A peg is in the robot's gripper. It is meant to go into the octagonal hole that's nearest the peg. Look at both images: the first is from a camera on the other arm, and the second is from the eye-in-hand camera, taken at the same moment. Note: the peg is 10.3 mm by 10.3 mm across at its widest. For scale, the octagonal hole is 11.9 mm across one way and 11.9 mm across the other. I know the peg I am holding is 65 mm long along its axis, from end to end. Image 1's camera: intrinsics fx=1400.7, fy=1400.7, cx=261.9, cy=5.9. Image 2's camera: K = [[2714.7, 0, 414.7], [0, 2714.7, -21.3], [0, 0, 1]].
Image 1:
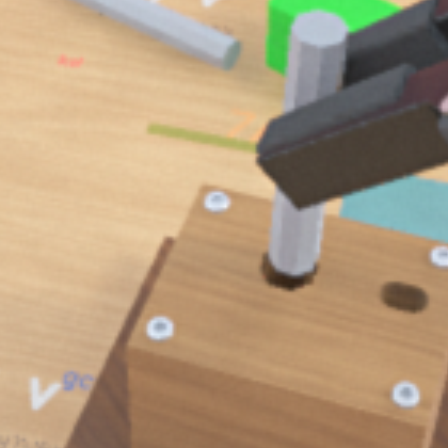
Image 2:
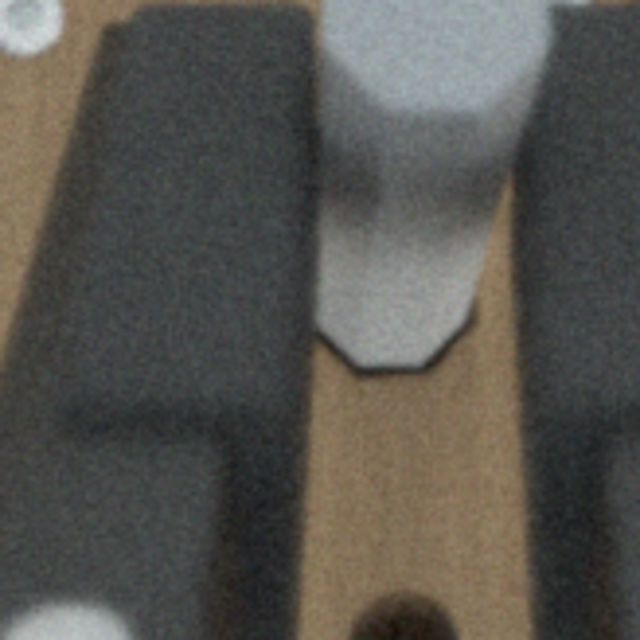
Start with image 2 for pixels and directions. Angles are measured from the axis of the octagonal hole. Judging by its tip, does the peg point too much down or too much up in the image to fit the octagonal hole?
up
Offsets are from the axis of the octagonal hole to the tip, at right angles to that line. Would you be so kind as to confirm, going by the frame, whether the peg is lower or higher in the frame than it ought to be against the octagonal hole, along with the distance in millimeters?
Lower, 1 mm
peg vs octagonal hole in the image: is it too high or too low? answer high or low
low
